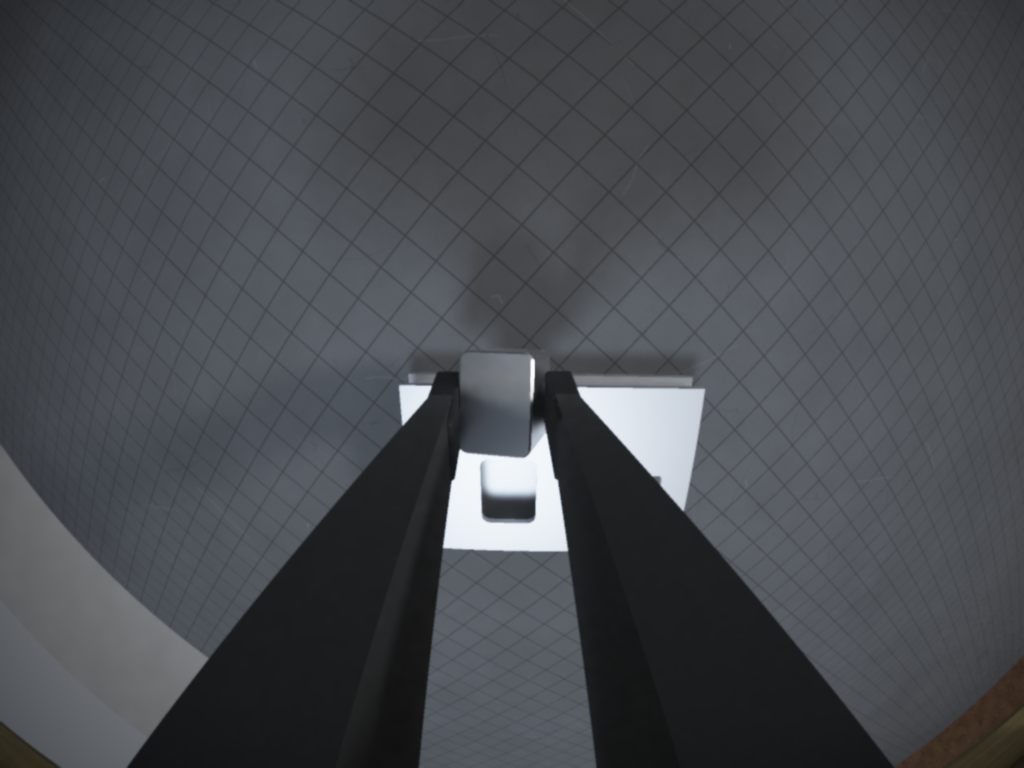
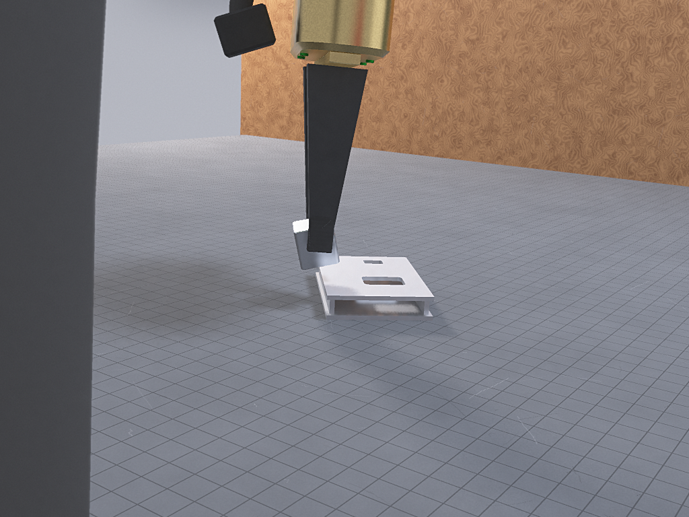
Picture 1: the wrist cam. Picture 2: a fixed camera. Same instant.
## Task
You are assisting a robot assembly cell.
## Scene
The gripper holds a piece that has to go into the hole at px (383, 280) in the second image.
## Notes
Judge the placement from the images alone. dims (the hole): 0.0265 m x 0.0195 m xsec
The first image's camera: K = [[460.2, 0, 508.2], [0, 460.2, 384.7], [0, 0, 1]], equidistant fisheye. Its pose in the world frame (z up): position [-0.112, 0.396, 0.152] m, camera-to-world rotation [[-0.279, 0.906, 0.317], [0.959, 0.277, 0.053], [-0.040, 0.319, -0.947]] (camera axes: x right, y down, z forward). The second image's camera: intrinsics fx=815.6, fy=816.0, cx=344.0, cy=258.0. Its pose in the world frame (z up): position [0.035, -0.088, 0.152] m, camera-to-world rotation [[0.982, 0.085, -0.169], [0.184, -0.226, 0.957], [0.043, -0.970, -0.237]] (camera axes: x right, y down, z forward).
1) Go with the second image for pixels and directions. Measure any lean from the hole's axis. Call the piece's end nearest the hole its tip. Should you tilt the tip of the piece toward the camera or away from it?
toward

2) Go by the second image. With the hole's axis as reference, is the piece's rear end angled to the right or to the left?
left

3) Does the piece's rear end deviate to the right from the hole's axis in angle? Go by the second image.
no

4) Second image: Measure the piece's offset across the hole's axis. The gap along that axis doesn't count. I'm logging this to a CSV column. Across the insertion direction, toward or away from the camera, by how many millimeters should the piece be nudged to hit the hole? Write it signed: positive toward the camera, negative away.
-1.6

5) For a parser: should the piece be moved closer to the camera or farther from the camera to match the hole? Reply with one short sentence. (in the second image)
It should be moved farther from the camera.

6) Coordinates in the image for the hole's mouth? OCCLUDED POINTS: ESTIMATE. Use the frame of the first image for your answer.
(508,492)

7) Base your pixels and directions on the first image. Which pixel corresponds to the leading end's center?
(518,392)

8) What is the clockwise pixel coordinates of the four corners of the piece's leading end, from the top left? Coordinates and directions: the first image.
(490,349), (548,351), (545,435), (488,430)

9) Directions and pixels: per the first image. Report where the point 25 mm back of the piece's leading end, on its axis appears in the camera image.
(495,404)

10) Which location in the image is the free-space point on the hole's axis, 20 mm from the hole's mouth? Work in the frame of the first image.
(505,526)

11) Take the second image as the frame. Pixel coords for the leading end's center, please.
(319,261)

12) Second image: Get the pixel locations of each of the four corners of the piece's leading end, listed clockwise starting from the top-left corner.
(300,259), (336,252), (339,263), (301,270)

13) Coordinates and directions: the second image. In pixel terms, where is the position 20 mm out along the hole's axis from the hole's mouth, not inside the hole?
(385,250)

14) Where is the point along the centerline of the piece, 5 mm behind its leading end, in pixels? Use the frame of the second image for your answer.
(318,254)

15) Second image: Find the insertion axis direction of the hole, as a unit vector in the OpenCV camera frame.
[-0.04, 0.97, 0.24]

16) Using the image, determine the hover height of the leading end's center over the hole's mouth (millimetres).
11.3 mm

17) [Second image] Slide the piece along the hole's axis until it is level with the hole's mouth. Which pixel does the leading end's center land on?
(319,278)

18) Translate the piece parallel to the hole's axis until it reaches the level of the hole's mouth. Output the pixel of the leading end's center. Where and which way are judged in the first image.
(518,380)
